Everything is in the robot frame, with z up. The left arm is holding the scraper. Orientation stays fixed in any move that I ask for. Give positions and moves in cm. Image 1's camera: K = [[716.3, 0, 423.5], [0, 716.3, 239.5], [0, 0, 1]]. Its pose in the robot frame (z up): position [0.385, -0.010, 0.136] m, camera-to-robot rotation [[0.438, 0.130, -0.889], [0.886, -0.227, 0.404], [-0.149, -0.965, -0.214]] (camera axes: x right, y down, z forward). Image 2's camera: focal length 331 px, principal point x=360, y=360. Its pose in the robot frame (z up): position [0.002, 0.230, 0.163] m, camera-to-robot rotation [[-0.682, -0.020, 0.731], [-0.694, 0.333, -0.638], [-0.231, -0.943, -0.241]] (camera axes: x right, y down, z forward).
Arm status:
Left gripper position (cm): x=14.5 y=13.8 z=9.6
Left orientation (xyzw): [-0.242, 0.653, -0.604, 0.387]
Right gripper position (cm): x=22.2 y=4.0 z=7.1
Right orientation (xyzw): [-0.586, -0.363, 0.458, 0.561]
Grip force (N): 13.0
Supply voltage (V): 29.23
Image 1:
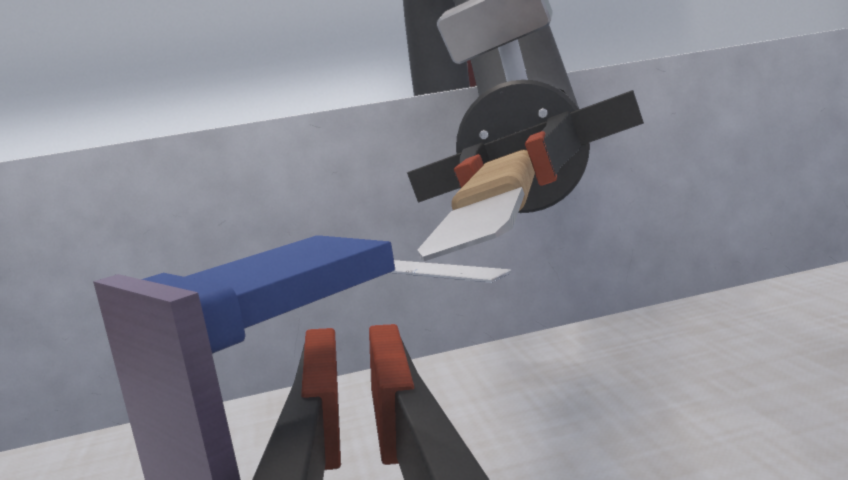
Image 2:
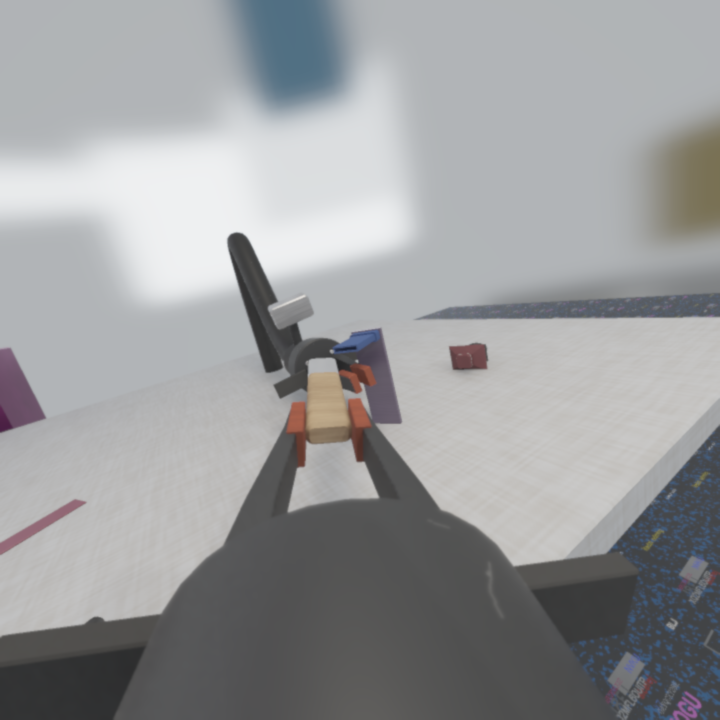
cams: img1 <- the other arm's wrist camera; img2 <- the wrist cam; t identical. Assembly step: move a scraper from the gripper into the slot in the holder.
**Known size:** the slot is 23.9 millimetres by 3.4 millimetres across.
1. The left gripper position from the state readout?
x=14.5 y=13.8 z=9.6
